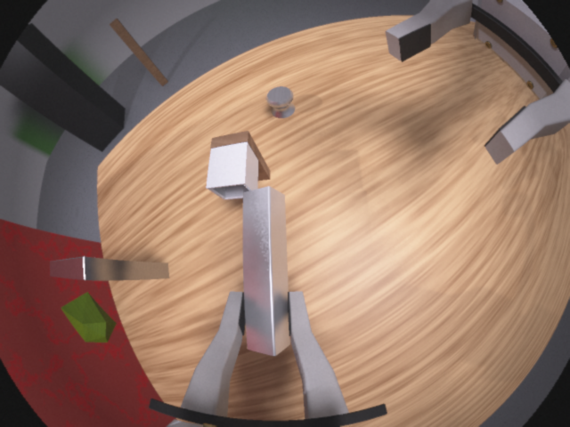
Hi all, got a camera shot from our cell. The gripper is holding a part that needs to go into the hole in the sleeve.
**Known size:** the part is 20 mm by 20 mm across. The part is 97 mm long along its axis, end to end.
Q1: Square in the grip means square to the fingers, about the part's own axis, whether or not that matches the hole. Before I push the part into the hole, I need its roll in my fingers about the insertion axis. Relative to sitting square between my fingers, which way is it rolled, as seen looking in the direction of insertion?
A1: Counterclockwise
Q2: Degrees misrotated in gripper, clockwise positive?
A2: -29°
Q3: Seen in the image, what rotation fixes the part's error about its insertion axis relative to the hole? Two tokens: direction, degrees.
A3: clockwise 19
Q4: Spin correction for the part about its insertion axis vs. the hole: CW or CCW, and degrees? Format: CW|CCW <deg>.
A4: CW 19
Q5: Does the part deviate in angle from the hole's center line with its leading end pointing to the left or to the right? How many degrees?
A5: 0°
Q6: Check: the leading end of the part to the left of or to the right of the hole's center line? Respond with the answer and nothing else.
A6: right
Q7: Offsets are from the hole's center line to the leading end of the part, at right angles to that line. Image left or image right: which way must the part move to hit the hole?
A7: Image left
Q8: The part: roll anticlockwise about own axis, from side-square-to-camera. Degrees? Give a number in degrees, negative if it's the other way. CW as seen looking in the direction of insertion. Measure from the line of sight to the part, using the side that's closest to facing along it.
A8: 33
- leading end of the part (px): (264, 194)
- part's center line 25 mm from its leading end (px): (264, 233)
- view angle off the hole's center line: 71°
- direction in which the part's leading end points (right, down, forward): [-0.03, -0.97, 0.23]
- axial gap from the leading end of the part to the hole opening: 0 mm
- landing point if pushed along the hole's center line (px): (264, 193)
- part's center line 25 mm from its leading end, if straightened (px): (264, 233)
